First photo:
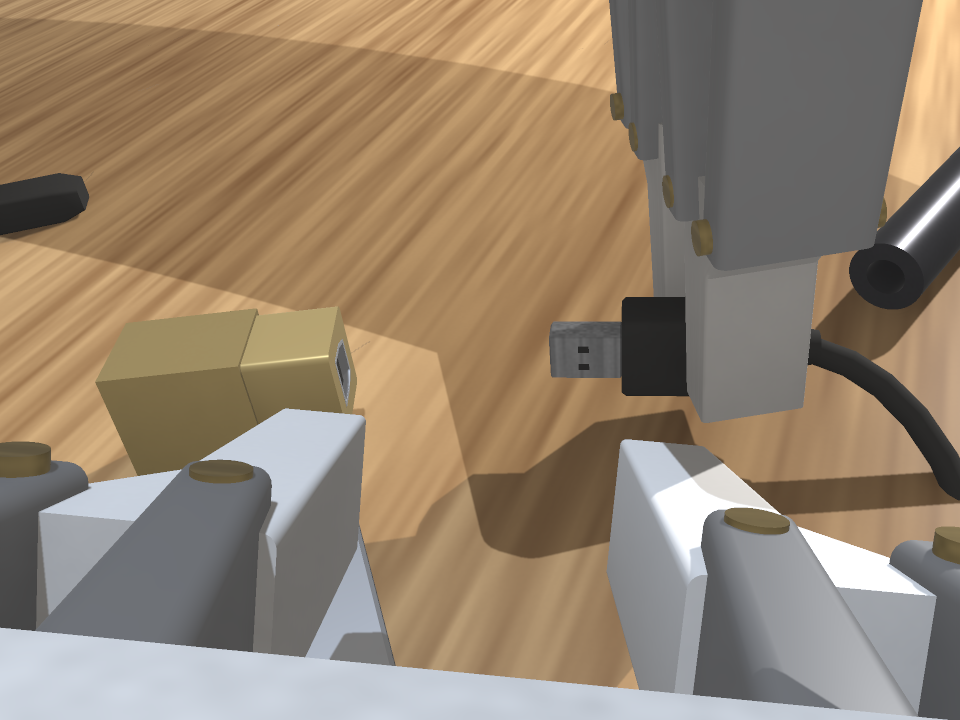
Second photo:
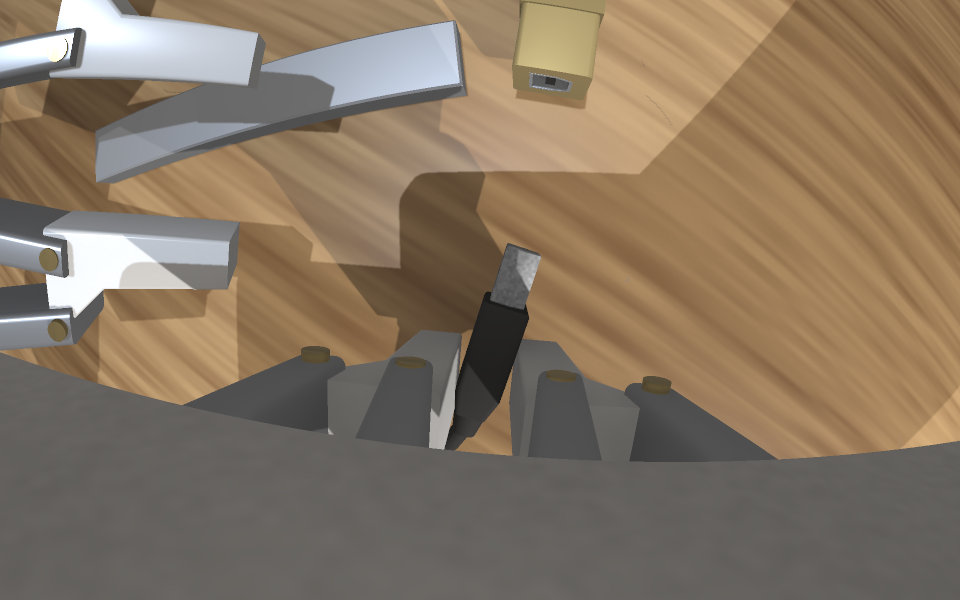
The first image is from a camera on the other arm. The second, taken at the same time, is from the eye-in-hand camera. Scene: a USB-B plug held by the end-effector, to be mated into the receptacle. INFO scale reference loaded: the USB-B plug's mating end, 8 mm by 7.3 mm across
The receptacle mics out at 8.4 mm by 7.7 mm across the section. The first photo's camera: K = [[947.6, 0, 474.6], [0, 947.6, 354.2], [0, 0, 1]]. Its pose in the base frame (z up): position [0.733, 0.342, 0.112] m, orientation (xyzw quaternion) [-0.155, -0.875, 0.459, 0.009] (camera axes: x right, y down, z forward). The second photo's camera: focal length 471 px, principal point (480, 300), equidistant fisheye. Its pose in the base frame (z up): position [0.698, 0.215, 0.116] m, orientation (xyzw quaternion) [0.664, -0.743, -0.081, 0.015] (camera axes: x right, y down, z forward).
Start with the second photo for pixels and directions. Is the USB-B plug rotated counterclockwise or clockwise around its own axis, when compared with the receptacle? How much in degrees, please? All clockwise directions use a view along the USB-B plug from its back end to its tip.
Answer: clockwise, 2.7°

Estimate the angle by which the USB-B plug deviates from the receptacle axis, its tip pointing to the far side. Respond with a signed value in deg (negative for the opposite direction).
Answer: -1.7

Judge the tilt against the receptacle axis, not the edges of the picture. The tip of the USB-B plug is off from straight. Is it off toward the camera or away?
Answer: toward

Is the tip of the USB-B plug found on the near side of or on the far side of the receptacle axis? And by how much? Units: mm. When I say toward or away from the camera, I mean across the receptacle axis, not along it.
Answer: 0 mm
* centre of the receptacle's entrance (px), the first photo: (343, 369)
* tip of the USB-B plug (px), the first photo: (551, 346)
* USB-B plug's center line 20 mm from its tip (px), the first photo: (669, 346)
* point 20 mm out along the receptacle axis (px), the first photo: (456, 357)
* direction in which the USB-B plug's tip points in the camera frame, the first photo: [-0.99, 0.00, 0.17]
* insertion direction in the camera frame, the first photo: [-0.99, 0.11, 0.07]
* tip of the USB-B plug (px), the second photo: (524, 249)
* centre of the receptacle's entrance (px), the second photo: (550, 83)
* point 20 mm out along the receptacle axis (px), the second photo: (536, 172)
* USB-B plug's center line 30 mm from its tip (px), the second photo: (481, 378)
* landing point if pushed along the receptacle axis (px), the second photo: (550, 83)
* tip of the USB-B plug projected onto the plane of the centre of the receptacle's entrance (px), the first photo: (343, 368)

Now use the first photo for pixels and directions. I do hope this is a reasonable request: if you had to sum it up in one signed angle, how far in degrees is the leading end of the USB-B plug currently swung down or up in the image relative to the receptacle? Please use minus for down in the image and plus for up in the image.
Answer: +6.2°
